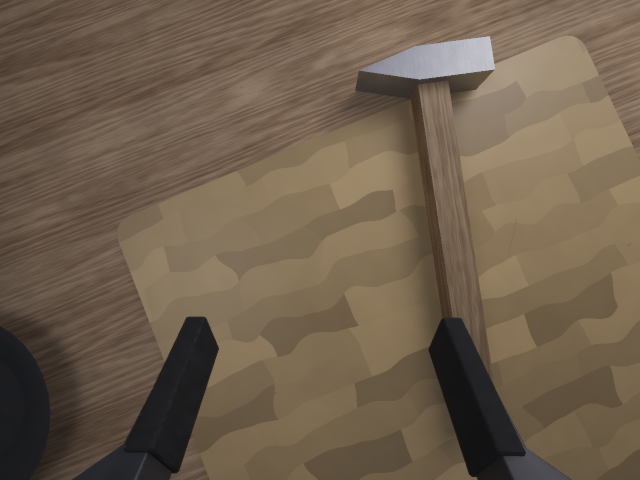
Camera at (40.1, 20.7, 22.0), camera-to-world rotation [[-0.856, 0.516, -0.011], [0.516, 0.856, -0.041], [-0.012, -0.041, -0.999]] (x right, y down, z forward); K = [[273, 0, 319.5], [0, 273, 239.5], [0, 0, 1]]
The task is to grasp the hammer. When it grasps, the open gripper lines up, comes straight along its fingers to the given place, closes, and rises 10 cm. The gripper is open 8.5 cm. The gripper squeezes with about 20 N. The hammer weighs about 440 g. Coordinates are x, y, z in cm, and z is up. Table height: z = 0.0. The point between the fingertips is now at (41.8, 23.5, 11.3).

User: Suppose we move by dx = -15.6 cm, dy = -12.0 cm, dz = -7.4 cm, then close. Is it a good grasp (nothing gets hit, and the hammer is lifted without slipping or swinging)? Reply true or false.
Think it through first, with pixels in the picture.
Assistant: Open fingertips: (366, 29) and (491, 28)
Their height above the table: 3.9 cm
Way in: clear.
Between the pads: nothing. They close 1.0 cm short of it.
Answer: false
